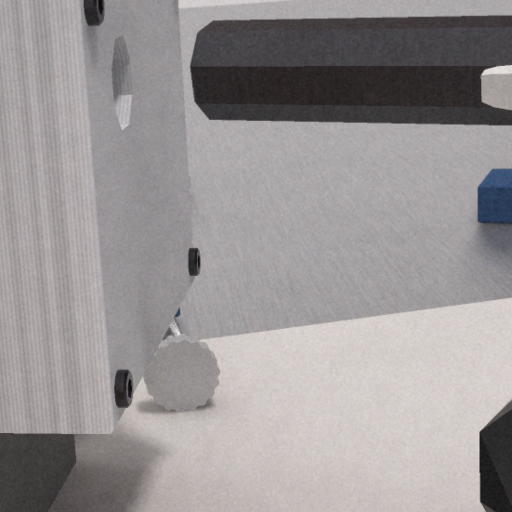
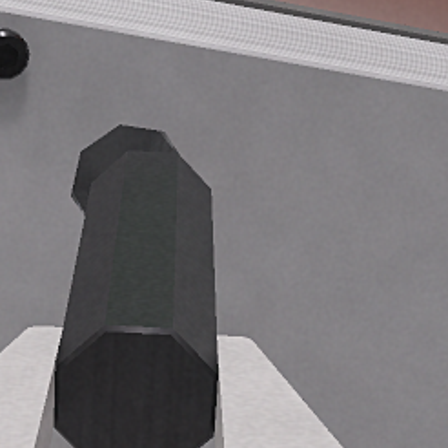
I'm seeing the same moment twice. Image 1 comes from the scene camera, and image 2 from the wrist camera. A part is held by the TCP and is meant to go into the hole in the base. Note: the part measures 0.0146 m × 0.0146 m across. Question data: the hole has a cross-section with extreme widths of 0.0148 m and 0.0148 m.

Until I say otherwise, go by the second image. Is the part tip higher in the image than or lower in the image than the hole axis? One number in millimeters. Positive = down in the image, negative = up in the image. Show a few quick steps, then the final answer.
Tip at [150, 208], hole at [129, 182]
Gap along the axis ≈ 14.6 mm
Pushed straight in, it lands at [123, 170]
Its miss has a component of 12.4 px up in the image
Scale that way ≈ 7.28 px/mm
Offset = 12.4 / 7.28 = 1.7 mm
Answer: -1.7

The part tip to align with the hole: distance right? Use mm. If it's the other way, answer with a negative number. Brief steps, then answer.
Tip at [150, 208], hole at [129, 182]
Gap along the axis ≈ 14.6 mm
Pushed straight in, it lands at [123, 170]
Its miss has a component of 6.0 px left
Scale that way ≈ 7.46 px/mm
Offset = 6.0 / 7.46 = 0.8 mm
Answer: +0.8

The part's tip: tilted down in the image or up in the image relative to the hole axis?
down

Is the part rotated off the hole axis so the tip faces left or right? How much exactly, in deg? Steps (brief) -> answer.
Tip at [150, 208]
50 mm back along its center line: [137, 375]
If it were straight, that would be at [274, 391]
The difference has a component of 133.8 px left
At about 10.29 px/mm, that's 133.8 / 10.29 = 13.0 mm
Its rear end leans asin(13.0 / 50) = 15° that way, so its tip points right
Answer: right, 15 degrees
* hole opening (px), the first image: [122, 82]
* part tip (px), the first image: [208, 70]
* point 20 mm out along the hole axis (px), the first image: [243, 76]
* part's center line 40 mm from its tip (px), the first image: [459, 70]
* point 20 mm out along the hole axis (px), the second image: [167, 237]
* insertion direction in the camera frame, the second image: [-0.22, -0.44, 0.87]
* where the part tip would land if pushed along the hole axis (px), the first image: [120, 74]
